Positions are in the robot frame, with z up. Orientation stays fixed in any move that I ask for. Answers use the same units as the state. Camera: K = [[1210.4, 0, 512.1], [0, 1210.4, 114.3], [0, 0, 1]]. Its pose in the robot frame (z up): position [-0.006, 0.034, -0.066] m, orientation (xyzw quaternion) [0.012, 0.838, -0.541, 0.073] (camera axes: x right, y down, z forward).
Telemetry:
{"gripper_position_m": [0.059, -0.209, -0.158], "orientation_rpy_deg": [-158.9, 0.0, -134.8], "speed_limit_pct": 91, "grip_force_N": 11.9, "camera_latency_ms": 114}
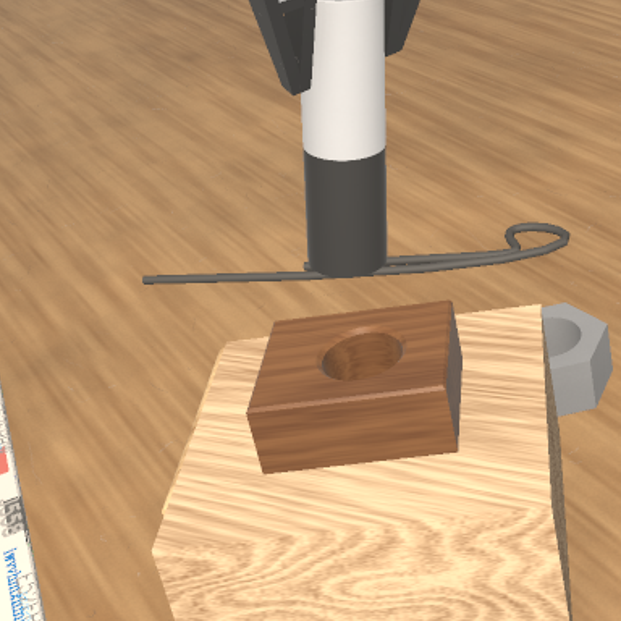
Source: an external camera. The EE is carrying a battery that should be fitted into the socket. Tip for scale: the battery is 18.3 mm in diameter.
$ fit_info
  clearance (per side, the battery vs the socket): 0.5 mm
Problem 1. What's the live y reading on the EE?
-0.209 m
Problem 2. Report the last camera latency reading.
114 ms
